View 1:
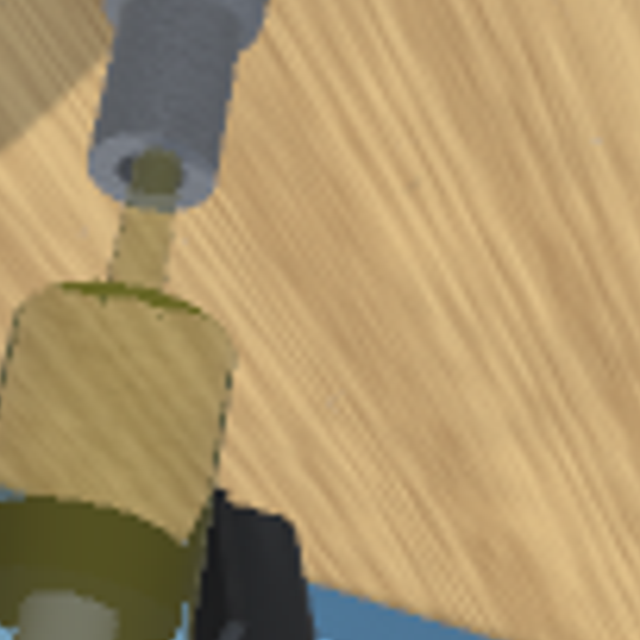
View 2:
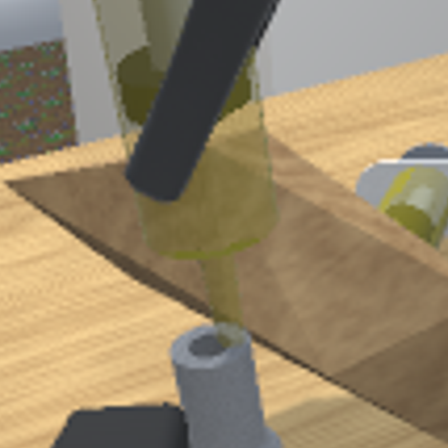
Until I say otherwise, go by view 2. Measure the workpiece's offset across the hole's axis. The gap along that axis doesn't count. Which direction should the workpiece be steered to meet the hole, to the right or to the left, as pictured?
It should be steered to the left.
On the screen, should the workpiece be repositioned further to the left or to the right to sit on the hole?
It should be repositioned further to the left.
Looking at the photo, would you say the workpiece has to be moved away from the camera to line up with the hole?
Yes
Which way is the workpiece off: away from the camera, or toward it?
toward
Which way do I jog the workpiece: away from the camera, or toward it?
away
